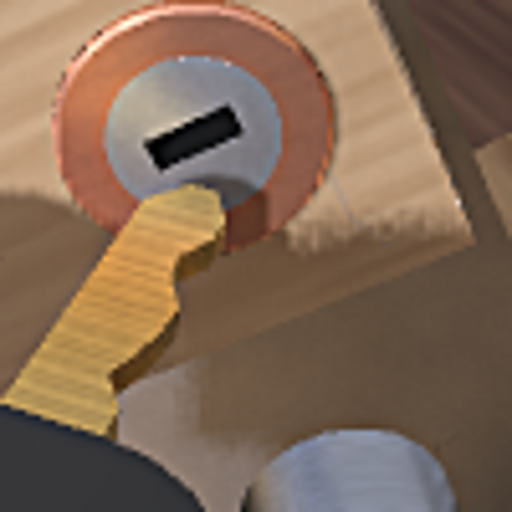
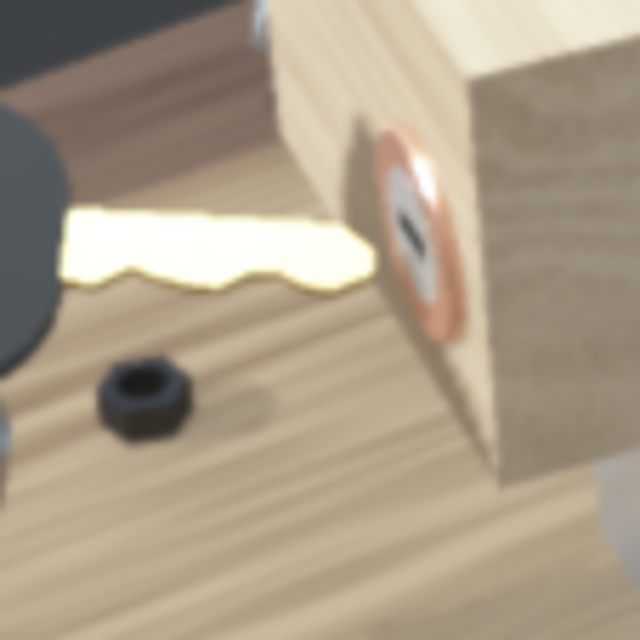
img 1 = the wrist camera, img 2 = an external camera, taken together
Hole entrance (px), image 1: (194, 137)
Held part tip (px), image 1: (202, 201)
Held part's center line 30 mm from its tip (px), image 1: (19, 480)
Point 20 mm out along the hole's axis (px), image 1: (212, 292)
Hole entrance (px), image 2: (412, 234)
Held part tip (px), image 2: (371, 267)
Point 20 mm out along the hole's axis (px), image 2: (190, 293)
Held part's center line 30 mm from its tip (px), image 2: (25, 248)
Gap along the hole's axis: 3.6 mm
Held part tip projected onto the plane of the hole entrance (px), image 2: (411, 256)
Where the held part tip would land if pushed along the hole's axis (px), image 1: (199, 176)
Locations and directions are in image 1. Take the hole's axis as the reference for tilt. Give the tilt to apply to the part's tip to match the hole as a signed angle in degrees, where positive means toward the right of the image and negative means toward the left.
-23°
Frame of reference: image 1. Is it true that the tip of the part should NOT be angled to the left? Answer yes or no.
no
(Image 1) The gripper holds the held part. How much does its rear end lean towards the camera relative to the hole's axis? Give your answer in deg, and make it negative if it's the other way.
-1
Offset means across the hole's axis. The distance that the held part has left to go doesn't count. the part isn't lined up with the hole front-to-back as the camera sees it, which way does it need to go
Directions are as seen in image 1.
forward, toward the camera
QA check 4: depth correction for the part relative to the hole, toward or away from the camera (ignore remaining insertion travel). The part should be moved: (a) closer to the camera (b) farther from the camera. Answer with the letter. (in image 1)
a
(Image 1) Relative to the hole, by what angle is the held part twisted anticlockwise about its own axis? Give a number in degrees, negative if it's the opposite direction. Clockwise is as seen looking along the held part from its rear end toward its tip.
-31
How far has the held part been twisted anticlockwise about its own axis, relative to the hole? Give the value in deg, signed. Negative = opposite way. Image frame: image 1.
-31
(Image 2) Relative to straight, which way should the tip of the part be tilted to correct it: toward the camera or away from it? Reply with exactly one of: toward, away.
away
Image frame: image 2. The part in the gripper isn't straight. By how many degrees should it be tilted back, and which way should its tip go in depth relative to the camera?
14°, tip away from the camera
